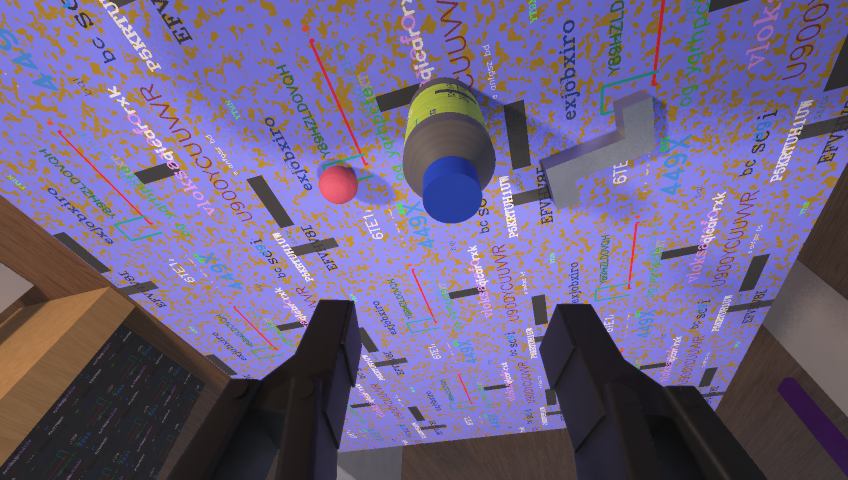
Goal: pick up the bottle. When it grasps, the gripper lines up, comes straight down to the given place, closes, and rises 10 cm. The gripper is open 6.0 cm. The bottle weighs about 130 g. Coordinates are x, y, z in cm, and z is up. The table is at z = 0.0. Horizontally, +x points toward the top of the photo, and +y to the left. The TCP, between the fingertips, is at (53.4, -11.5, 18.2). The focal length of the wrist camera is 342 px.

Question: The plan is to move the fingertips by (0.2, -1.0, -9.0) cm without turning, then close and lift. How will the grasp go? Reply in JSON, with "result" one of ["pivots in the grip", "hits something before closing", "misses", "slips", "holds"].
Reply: {"result": "holds"}

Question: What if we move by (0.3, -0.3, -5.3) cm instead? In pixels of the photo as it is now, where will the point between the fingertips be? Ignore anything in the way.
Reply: (452, 218)

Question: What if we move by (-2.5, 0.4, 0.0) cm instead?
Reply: (437, 368)

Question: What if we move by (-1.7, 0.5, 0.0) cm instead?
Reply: (436, 355)

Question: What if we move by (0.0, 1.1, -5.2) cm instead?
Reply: (421, 227)

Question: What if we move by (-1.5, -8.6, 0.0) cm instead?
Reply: (700, 353)

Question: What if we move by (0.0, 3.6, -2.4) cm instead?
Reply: (352, 271)

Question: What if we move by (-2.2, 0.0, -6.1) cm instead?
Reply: (443, 250)
